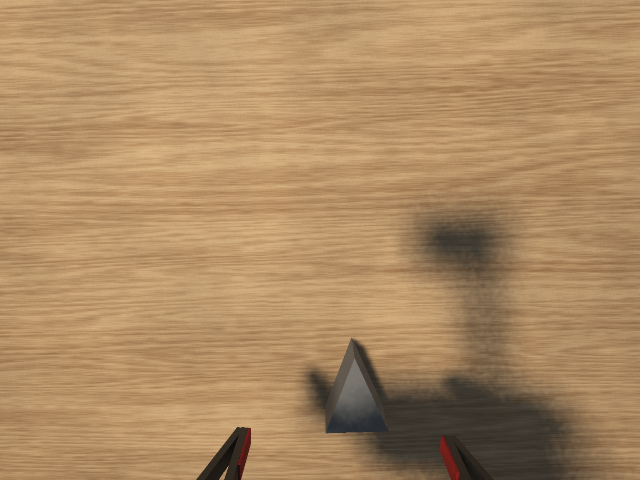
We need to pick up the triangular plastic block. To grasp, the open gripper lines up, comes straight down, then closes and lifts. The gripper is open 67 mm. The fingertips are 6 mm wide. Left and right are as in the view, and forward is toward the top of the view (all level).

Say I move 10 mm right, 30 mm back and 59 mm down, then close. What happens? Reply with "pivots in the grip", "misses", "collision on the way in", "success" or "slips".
success
